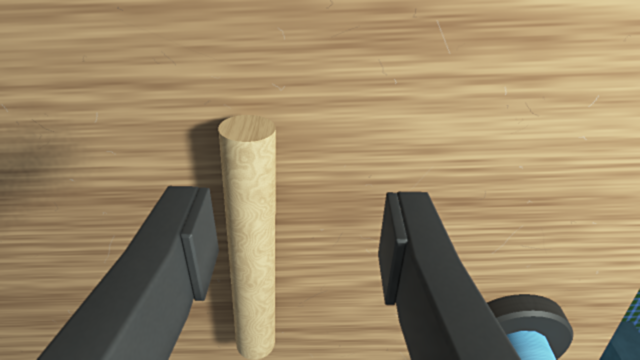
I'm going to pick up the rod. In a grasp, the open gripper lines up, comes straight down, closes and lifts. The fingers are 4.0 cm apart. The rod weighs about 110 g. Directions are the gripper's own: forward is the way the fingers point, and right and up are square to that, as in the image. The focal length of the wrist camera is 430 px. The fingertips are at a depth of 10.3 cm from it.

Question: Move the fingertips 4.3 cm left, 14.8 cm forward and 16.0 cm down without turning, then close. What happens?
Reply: It's held firmly, and lifts cleanly.

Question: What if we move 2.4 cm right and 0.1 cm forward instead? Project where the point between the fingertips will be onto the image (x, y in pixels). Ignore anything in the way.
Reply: (399, 222)

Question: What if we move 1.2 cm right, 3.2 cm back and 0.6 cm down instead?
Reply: (354, 359)

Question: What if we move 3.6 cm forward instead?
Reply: (304, 144)

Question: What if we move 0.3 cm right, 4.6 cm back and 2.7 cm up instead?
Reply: (304, 306)

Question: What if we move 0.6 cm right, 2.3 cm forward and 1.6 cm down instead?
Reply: (323, 214)

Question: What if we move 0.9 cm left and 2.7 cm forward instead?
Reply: (270, 160)

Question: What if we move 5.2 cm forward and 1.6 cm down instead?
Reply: (305, 160)
